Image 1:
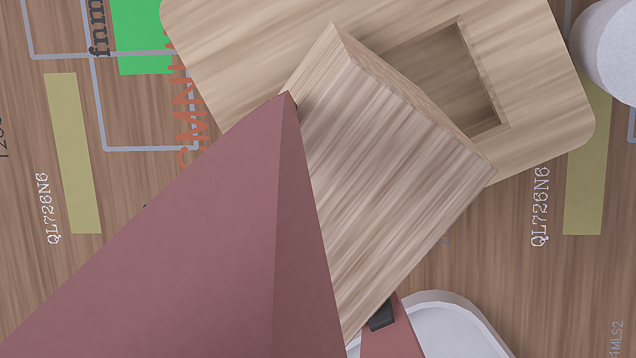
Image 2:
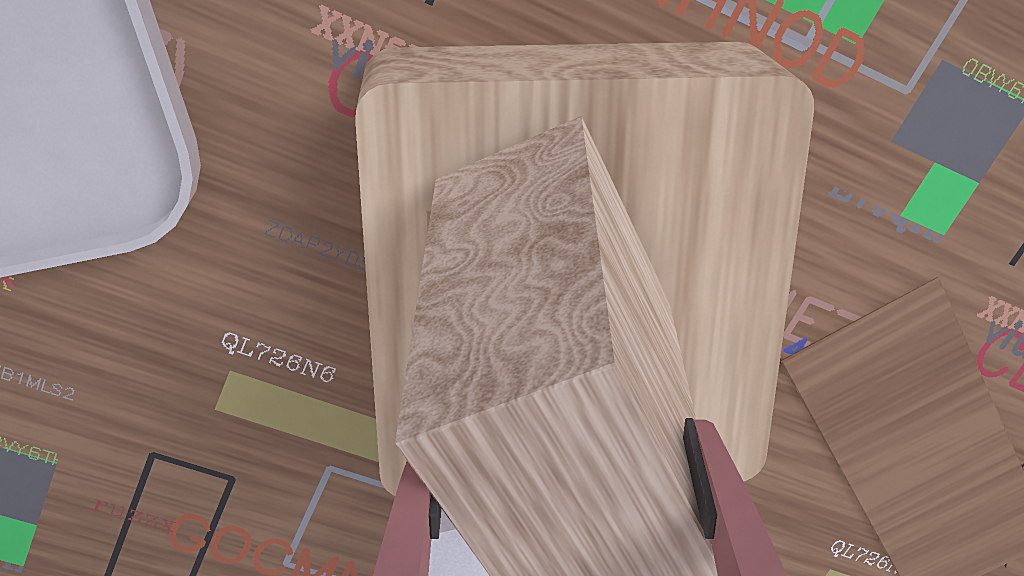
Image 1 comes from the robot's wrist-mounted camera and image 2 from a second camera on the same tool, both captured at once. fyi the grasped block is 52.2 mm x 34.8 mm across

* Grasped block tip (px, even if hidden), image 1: (325, 120)
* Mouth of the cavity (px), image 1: (403, 111)
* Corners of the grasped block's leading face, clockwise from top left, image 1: (331, 22), (417, 87), (320, 209), (237, 152)
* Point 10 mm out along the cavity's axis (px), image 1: (403, 117)
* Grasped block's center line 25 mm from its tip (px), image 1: (328, 140)
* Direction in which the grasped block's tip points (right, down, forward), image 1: [-0.02, -0.32, 0.95]
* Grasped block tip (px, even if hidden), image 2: (556, 241)
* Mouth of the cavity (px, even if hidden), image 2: (513, 318)
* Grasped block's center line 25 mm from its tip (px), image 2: (560, 302)
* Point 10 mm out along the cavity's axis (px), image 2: (516, 338)
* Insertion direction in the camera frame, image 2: [-0.08, -0.44, 0.90]
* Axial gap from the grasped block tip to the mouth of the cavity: 6.7 mm
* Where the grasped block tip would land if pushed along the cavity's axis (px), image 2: (553, 230)
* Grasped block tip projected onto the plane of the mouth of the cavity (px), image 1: (328, 116)

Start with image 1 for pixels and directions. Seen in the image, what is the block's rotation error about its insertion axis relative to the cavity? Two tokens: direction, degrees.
anticlockwise 26

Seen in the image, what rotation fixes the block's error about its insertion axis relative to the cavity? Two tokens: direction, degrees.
clockwise 26

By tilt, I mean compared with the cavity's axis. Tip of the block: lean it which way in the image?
Right

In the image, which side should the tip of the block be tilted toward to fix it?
Right

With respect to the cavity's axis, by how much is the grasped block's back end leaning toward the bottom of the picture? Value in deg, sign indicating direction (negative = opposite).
1

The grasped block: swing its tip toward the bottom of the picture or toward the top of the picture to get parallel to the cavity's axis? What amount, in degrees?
Down, 1°

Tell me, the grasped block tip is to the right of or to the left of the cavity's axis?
Left

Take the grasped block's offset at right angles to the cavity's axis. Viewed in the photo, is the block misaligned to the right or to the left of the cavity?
Left

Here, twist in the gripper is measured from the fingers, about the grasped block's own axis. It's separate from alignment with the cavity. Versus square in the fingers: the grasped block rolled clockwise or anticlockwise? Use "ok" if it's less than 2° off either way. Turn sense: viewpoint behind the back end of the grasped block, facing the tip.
Anticlockwise

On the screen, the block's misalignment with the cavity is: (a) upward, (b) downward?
(b) downward

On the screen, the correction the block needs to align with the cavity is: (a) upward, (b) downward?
(a) upward
